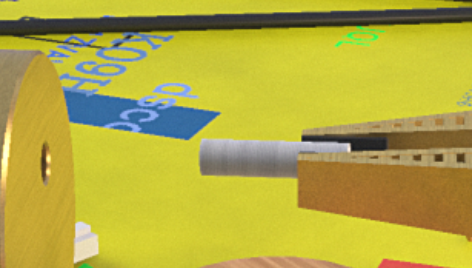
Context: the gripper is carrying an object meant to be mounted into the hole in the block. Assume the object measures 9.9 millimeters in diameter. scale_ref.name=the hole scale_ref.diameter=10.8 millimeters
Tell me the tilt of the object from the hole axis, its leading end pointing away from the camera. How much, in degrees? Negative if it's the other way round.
3
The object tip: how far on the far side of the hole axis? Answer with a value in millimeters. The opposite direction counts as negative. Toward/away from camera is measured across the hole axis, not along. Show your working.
Leading end at [202, 157], hole at [45, 163]
Gap along the axis ≈ 42.8 mm
Pushed straight in, it lands at [42, 153]
Its miss has a component of 3.1 px towards the camera
Scale that way ≈ 0.77 px/mm
Offset = 3.1 / 0.77 = 4.0 mm
Answer: -4.0
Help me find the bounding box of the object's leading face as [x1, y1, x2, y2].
[199, 138, 205, 175]
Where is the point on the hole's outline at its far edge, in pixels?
[49, 163]
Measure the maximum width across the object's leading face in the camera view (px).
37 px
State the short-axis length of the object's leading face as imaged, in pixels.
6 px
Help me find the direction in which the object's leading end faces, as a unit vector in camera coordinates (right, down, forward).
[-1.00, -0.03, 0.02]
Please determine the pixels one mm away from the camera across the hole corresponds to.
0.8
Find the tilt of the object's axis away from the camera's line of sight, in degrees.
80°
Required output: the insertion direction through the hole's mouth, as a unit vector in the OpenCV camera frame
[-1.00, -0.02, -0.03]
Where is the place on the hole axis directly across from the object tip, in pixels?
[204, 166]
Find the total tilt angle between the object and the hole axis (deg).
3°
